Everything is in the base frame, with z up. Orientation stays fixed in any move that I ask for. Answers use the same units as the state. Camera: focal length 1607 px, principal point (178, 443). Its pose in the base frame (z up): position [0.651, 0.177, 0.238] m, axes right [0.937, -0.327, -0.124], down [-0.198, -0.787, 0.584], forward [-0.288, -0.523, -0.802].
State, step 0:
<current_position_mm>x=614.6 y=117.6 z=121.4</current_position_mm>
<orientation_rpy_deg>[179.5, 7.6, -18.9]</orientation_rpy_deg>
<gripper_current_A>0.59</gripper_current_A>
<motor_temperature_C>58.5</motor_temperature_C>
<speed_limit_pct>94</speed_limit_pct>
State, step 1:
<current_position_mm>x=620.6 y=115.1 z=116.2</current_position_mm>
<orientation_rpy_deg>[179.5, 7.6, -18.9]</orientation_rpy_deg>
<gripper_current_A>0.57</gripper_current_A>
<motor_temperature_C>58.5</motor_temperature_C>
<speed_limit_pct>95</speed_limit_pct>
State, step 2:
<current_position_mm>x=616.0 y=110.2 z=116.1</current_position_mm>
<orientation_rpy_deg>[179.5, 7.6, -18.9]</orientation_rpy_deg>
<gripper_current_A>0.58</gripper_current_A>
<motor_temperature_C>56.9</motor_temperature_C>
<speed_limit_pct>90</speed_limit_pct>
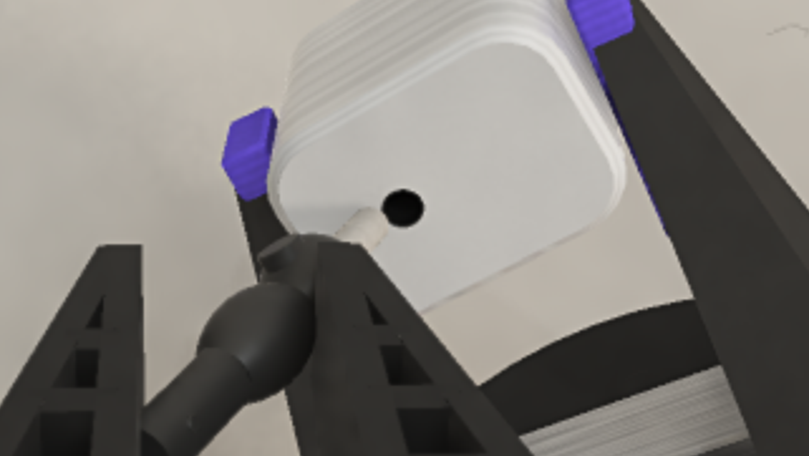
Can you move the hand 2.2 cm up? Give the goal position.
x=616.0 y=110.2 z=138.1
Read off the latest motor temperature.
56.9 C
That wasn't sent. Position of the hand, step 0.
x=614.6 y=117.6 z=121.4
